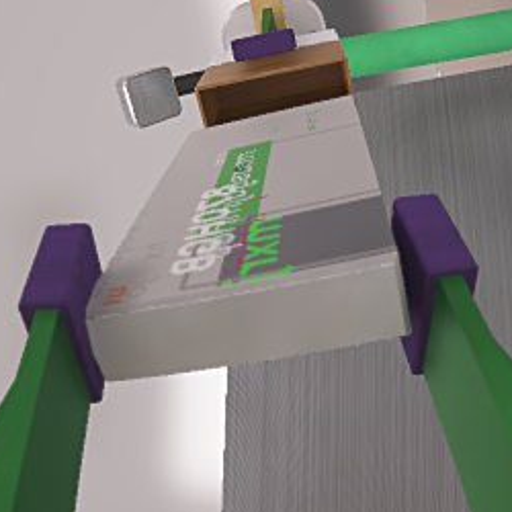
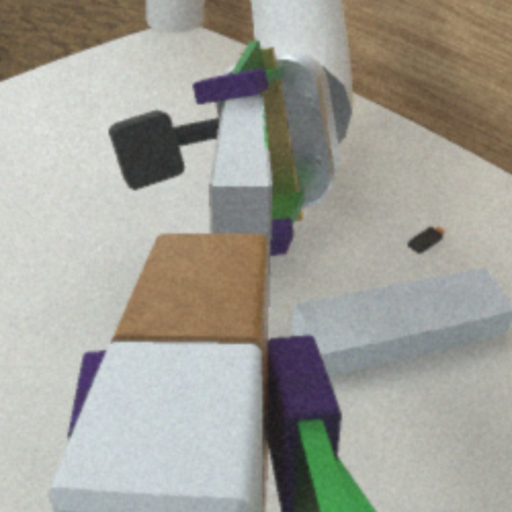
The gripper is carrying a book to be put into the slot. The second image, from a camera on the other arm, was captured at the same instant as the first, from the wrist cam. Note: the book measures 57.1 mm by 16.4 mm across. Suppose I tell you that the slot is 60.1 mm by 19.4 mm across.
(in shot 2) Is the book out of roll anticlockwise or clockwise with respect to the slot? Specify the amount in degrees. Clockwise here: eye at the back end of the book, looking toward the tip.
Anticlockwise, 1.9°
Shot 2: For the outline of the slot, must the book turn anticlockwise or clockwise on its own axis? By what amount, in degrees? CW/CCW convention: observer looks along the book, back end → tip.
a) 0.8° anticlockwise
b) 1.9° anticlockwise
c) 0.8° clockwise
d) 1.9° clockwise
d
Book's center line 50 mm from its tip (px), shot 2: (242, 213)
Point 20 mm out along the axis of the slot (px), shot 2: (225, 316)
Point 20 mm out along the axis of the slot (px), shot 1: (274, 112)
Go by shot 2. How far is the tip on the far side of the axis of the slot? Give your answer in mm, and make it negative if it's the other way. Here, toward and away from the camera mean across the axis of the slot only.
+0.3
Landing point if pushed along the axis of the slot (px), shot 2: (229, 366)
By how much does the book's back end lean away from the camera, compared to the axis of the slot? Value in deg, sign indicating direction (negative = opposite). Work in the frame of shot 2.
-0.5
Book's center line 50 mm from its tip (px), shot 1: (266, 187)
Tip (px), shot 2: (240, 283)
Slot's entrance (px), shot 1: (275, 98)
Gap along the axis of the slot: 39.1 mm
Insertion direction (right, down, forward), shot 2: [-0.08, 0.50, -0.86]
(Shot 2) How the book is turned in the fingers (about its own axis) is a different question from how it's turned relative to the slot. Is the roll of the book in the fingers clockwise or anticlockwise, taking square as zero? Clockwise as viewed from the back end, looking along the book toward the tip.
Anticlockwise
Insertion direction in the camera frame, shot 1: [0.04, -0.37, 0.93]
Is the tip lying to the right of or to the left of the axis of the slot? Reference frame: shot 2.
Right
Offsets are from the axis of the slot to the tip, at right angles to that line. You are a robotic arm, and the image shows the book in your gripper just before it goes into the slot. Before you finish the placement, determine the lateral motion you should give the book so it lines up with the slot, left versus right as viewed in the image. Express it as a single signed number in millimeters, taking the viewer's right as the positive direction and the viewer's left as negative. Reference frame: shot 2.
-2.5 mm
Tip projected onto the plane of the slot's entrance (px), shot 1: (278, 103)
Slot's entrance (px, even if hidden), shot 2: (218, 363)
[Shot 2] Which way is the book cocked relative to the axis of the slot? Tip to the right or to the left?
Right
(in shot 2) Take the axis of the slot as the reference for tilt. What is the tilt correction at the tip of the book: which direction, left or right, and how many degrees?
Left, 3.0°
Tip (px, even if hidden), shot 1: (276, 134)
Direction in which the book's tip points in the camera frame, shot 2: [-0.03, 0.52, -0.85]
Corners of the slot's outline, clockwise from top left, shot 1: (198, 90), (343, 60), (352, 106), (209, 134)
